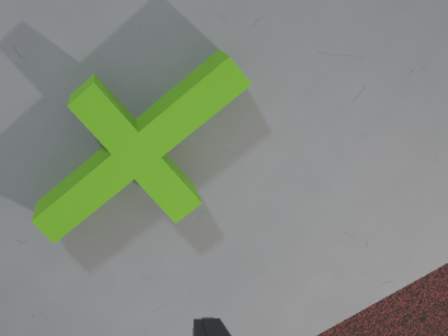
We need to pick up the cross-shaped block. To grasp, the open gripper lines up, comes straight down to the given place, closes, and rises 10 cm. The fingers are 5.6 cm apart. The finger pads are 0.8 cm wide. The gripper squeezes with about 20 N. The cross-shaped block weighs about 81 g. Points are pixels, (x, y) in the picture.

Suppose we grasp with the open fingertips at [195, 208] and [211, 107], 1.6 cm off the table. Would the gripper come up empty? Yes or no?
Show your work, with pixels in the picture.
Way in: a finger hits the cross-shaped block at [208, 109].
Answer: Yes
